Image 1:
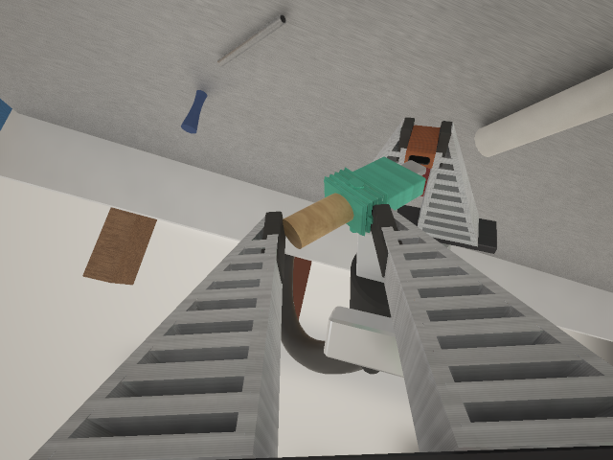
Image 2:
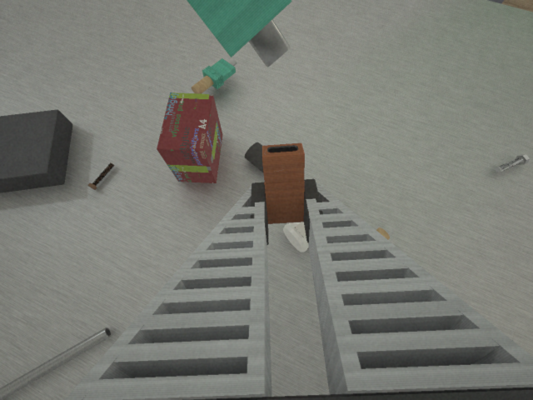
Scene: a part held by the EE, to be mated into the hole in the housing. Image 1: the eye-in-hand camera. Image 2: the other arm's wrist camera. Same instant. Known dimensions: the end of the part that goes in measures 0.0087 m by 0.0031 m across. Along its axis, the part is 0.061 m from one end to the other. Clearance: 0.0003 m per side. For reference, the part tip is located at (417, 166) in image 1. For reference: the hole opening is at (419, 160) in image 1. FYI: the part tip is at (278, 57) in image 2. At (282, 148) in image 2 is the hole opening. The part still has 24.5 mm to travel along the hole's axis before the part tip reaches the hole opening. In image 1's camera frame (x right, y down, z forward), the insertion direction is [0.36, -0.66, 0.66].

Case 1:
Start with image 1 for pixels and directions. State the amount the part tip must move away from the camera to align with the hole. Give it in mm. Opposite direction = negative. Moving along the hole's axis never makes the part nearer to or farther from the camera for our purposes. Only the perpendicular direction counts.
+11.2

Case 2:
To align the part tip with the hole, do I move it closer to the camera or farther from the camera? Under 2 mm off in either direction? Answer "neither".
farther
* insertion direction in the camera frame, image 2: [0.07, 0.79, 0.61]

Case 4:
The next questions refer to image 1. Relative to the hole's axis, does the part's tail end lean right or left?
left

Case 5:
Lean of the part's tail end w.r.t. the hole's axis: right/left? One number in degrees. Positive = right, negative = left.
-34
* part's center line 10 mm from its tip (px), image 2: (257, 25)
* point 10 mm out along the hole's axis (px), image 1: (416, 171)

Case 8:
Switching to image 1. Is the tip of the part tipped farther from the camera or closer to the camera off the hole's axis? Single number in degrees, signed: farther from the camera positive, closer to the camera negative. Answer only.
-1

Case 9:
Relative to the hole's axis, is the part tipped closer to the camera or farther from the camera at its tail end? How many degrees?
1° farther
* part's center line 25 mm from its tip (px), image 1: (371, 191)
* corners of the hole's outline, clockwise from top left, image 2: (268, 147), (296, 145), (297, 150), (268, 152)
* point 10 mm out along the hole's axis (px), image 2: (281, 118)
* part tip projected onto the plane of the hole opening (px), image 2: (281, 134)
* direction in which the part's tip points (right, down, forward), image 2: [0.61, 0.62, 0.50]
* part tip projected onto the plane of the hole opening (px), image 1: (424, 138)
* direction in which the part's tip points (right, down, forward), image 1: [0.82, -0.44, 0.38]

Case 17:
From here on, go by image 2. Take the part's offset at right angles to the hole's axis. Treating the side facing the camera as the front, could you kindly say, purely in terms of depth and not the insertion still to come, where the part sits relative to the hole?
Behind it
